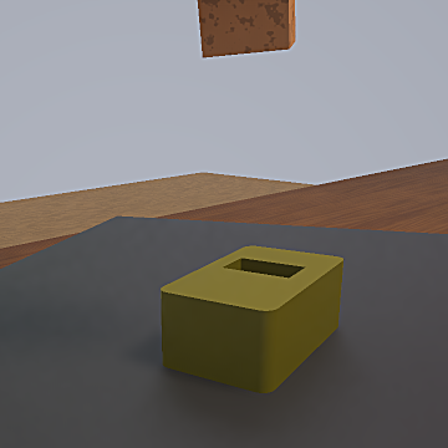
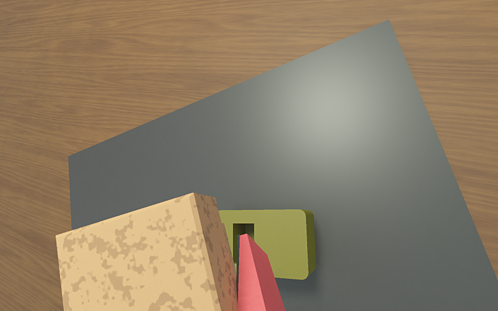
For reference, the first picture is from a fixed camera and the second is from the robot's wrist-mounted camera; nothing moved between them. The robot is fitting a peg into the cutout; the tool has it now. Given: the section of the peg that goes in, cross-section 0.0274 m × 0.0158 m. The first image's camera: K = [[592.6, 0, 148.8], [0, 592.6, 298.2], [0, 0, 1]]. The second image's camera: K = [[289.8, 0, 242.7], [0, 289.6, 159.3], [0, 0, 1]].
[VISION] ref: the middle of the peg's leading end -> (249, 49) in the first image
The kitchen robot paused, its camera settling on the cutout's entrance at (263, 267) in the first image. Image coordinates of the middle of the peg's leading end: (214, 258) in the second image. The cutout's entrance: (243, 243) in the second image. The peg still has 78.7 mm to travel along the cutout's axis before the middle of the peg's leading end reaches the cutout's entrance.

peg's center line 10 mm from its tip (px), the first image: (247, 15)
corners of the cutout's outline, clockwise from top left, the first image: (222, 267), (241, 257), (305, 267), (289, 278)
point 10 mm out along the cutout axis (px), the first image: (264, 242)
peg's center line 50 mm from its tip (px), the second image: (160, 284)
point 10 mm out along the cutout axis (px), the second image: (237, 244)
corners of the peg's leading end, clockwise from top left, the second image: (191, 232), (223, 223), (240, 286), (205, 295)
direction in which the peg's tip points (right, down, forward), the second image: [0.20, 0.19, 0.96]
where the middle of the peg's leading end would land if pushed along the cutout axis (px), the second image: (270, 242)
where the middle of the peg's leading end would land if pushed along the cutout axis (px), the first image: (243, 281)
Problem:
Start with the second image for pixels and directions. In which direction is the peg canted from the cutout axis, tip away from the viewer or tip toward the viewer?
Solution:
away
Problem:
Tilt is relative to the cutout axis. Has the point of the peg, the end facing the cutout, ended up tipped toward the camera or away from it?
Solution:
Away from it
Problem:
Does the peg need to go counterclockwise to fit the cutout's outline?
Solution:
No
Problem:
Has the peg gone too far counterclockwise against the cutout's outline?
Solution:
Yes
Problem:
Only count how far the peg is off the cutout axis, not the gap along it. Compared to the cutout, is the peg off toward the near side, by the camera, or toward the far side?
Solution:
Toward the near side, 19.9 mm.
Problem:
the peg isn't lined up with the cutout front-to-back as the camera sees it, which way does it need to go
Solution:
back, away from the camera
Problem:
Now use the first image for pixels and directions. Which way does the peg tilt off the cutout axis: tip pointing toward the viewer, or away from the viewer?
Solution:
away
